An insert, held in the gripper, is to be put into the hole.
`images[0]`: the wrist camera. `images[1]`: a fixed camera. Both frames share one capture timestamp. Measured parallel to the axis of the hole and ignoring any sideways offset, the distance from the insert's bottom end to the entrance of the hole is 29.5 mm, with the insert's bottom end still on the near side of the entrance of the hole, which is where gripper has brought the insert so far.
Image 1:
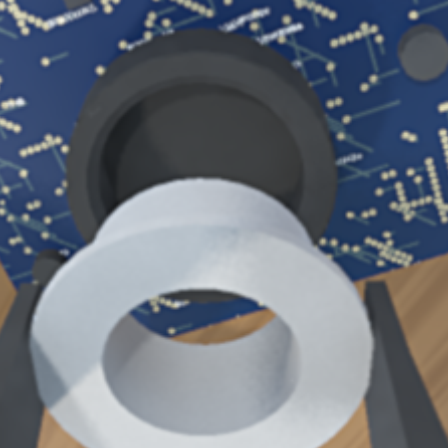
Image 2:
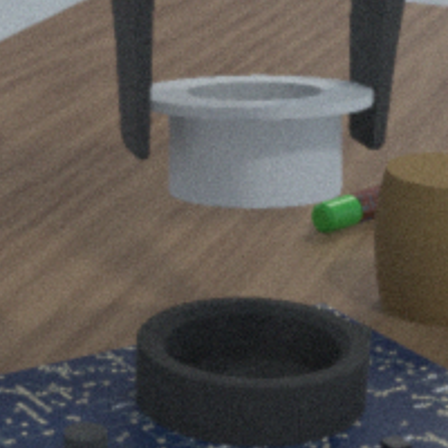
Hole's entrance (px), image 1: (201, 187)
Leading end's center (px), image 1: (203, 277)
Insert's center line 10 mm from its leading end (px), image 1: (202, 324)
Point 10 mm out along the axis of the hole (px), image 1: (199, 215)
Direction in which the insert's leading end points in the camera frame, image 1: [-0.01, -0.66, 0.75]
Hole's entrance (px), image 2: (253, 338)
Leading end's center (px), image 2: (255, 190)
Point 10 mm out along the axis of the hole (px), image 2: (255, 289)
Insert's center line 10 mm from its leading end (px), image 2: (255, 136)
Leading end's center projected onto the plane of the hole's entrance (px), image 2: (248, 339)
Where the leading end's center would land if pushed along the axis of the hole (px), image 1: (207, 186)
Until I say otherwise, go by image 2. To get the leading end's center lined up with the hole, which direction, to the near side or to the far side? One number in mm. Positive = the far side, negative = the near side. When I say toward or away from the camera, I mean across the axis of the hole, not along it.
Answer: 0
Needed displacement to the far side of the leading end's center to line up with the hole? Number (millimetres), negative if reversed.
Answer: 0
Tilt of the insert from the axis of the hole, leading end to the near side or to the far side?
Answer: Near side
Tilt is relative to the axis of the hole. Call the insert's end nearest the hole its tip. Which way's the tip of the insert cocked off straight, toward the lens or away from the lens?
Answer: Toward
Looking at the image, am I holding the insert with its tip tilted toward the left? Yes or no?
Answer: No
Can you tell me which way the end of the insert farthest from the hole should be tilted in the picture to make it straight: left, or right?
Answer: Right
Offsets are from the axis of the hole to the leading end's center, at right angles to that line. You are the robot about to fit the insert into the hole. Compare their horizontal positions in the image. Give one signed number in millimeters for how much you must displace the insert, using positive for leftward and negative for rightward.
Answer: -1 mm
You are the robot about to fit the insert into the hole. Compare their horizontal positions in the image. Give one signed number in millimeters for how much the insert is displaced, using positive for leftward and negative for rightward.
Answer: +1 mm
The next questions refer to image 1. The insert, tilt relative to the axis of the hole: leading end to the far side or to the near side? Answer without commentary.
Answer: Near side
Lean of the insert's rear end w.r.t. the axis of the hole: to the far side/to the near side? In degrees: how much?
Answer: 7° to the far side
